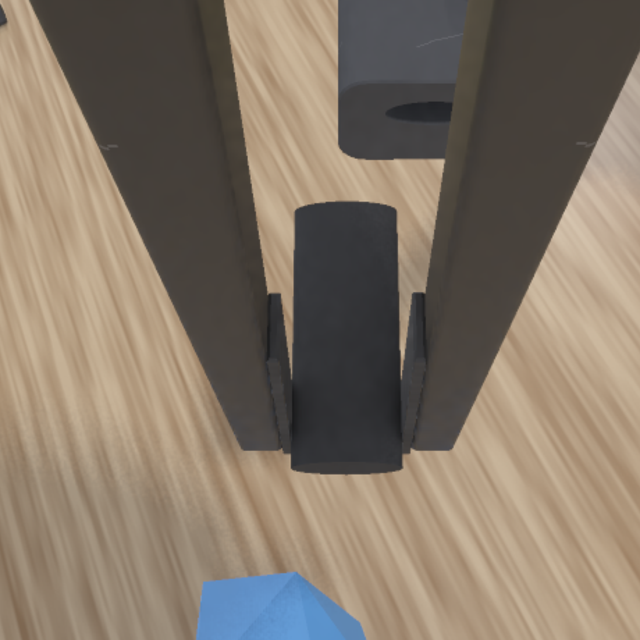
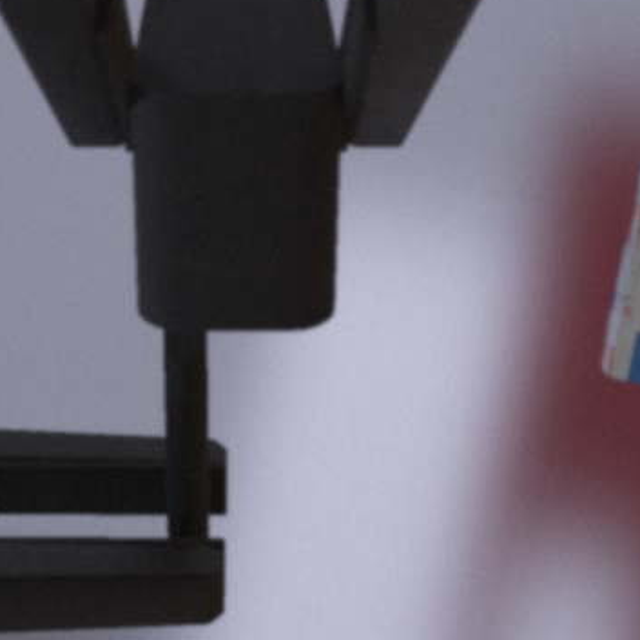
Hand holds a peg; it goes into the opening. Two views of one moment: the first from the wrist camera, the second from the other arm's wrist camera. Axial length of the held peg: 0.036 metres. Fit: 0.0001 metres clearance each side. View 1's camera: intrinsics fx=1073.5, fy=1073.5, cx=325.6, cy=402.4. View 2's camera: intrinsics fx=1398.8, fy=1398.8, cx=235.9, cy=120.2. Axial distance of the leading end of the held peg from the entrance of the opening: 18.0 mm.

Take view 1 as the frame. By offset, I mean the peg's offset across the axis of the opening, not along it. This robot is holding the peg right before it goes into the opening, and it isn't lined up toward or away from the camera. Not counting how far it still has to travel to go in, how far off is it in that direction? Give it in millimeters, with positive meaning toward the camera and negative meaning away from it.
+4 mm

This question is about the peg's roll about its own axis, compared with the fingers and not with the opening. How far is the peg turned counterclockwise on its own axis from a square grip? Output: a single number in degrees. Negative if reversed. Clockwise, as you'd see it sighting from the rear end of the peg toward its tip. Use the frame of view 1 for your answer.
0

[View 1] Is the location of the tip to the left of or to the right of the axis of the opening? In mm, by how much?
left, 12 mm

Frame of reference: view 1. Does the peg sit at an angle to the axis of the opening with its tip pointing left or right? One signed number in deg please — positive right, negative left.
0
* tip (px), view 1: [345, 211]
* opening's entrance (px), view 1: [434, 113]
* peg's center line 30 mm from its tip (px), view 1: [346, 424]
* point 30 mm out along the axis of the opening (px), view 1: [441, 305]
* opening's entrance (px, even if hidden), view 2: [213, 244]
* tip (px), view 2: [185, 329]
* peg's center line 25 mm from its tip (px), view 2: [188, 503]
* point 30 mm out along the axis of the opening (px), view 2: [215, 480]
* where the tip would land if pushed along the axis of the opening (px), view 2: [183, 191]
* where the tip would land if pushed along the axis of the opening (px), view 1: [345, 98]

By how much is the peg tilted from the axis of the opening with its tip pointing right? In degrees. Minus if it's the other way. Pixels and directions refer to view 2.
0
